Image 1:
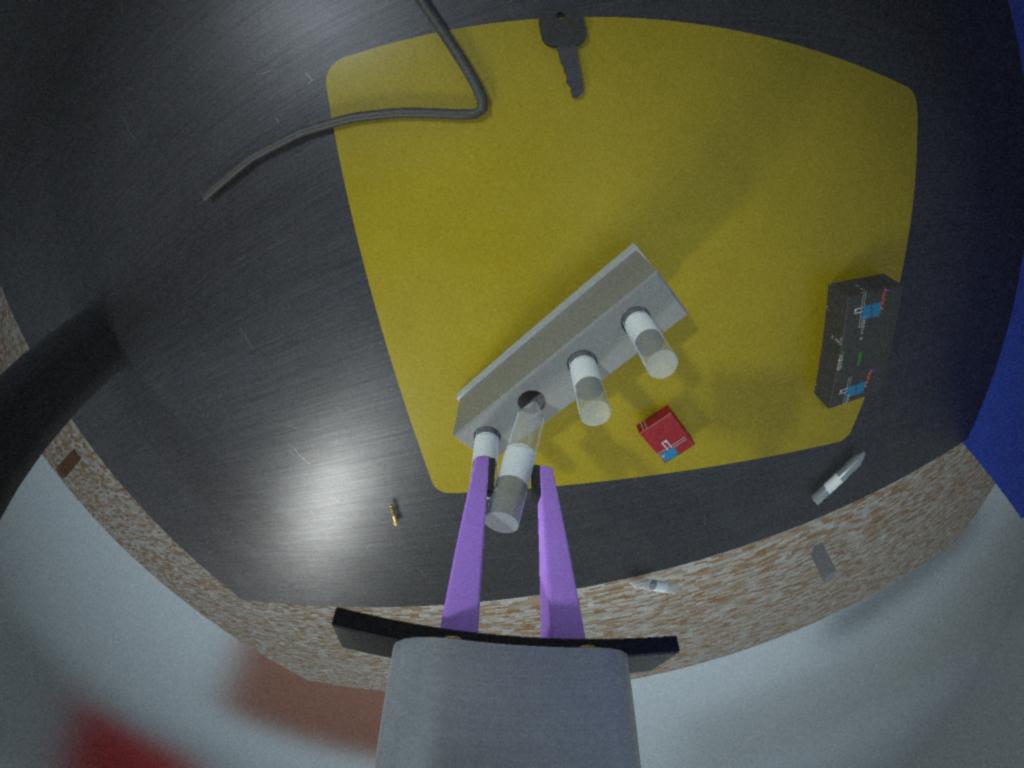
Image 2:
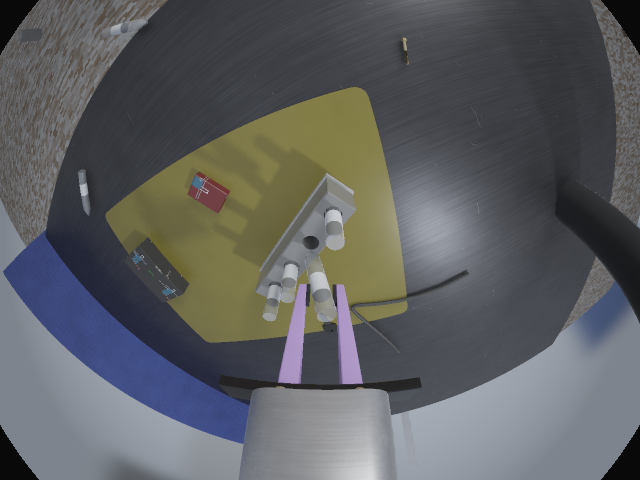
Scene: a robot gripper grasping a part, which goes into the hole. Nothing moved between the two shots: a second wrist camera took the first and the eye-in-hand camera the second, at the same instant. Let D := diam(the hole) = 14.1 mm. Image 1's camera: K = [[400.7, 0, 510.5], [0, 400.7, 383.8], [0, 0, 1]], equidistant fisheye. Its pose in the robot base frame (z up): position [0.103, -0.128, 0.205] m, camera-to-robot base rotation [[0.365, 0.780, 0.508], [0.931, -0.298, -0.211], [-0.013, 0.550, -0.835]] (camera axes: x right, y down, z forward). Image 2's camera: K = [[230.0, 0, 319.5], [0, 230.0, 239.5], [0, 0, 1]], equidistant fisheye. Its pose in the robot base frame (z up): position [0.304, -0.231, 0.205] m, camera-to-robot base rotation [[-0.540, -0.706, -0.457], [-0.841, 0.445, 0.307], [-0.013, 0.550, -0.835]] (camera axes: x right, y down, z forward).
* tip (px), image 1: (534, 403)
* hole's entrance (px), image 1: (531, 402)
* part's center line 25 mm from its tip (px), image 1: (525, 438)
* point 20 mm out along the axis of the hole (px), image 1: (533, 427)
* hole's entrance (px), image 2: (310, 242)
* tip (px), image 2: (310, 252)
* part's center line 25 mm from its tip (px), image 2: (315, 270)
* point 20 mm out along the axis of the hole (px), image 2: (309, 257)
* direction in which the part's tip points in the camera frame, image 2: [-0.17, -0.49, 0.85]
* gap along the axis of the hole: 7.2 mm
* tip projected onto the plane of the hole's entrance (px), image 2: (310, 247)
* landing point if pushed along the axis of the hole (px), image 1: (533, 395)
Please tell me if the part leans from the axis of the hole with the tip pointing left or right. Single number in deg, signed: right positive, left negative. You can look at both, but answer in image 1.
+11.3
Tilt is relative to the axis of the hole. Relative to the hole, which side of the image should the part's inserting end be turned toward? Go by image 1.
Left
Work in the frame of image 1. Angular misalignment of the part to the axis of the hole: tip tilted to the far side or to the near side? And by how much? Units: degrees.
0.3° to the near side
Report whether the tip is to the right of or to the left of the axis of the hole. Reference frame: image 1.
right
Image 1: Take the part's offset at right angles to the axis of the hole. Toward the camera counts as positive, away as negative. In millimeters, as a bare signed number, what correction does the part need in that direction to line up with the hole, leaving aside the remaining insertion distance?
-4.4
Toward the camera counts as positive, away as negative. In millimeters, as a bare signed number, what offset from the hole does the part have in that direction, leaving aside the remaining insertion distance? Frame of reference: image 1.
4.4
